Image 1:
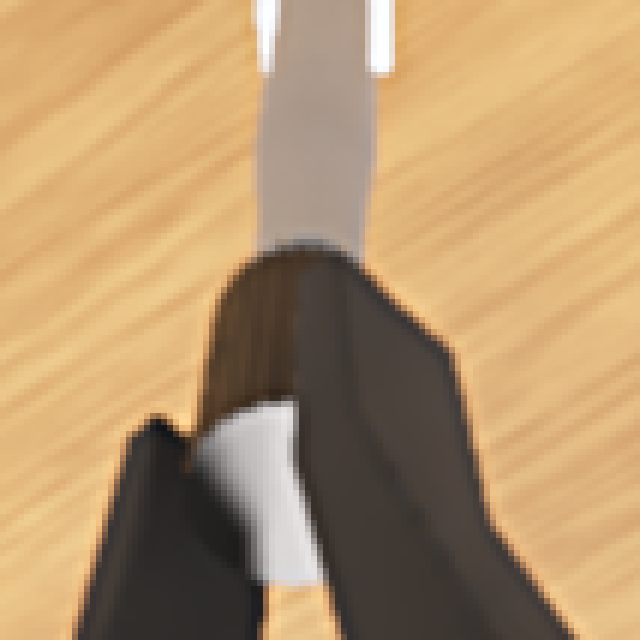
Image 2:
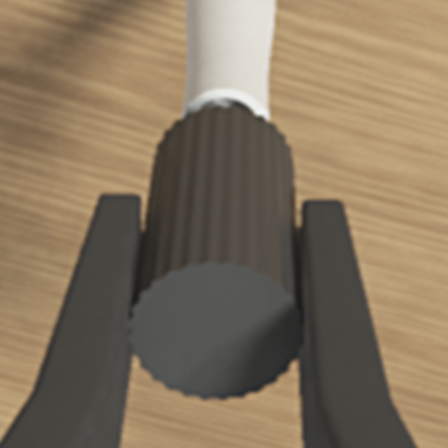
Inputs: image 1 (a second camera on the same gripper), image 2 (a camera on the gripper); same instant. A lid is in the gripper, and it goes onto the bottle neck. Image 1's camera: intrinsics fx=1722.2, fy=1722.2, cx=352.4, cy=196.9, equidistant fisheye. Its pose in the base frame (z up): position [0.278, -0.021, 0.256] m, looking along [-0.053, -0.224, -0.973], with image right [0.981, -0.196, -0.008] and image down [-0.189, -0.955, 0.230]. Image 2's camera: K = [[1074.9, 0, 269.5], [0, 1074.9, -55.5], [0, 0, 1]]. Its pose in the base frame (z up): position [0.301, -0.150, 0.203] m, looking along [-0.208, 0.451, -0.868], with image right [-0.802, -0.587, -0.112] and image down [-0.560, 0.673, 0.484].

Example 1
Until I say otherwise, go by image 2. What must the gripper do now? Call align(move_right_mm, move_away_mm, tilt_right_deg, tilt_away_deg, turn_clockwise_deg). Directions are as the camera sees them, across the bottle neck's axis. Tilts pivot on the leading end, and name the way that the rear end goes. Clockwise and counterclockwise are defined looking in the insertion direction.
align(-0.1, -0.1, 0, 0, 0)
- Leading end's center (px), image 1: [303, 328]
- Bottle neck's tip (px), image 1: [307, 289]
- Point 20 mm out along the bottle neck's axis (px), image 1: [301, 390]
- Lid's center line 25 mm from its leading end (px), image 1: [294, 470]
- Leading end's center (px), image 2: [223, 165]
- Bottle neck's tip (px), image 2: [224, 128]
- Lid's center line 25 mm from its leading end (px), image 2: [217, 304]
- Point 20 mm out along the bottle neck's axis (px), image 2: [220, 222]
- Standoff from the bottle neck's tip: 8 mm
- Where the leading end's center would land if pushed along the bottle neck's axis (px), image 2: [225, 129]
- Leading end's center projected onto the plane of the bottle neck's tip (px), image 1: [305, 288]
